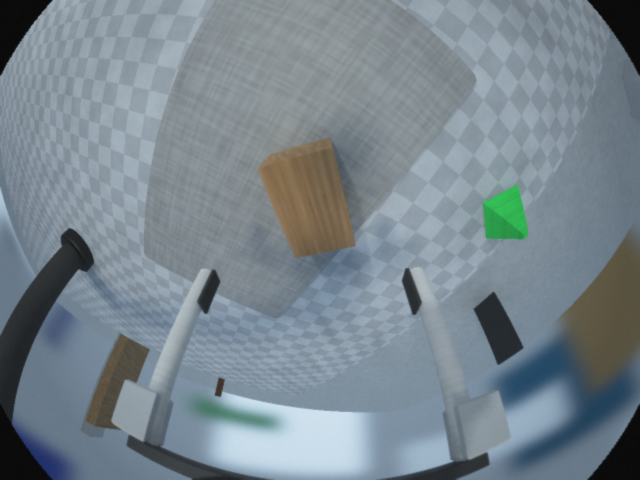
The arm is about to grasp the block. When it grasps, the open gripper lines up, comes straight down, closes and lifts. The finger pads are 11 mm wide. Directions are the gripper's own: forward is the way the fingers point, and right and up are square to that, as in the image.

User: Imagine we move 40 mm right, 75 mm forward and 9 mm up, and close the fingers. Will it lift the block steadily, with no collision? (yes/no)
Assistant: no

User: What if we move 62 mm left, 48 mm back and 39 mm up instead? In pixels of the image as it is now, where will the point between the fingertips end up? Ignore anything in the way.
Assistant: [129, 288]

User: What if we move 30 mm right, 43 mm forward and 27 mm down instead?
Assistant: [352, 260]

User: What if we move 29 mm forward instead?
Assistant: [310, 244]

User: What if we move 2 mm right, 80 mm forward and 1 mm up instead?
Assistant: [315, 205]
